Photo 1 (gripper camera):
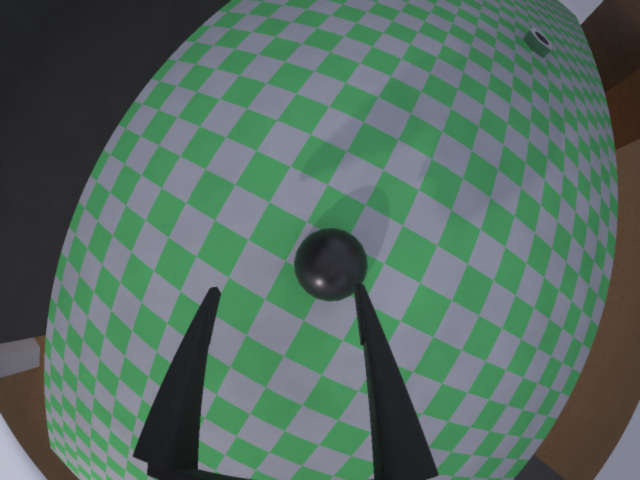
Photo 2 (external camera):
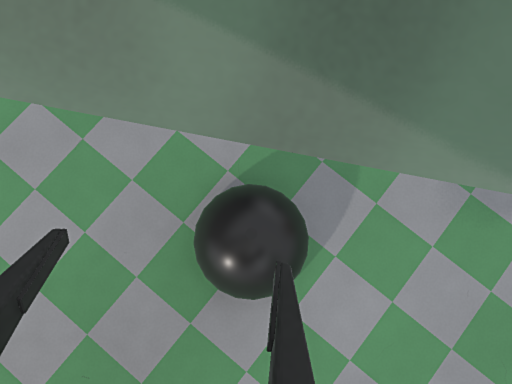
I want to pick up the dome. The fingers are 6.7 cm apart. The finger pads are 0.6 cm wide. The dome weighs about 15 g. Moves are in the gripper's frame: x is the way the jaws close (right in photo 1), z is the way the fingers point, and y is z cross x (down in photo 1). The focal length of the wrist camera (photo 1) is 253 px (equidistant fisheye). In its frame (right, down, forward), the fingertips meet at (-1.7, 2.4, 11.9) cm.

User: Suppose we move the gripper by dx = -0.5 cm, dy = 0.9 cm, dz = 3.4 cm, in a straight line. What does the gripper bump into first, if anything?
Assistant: The dome

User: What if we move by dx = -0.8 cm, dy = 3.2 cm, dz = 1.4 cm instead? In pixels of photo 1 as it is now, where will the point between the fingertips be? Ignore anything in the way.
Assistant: (280, 300)

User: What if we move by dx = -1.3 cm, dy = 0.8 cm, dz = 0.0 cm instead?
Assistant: (260, 298)

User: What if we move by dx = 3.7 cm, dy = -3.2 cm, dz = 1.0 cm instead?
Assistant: (364, 221)
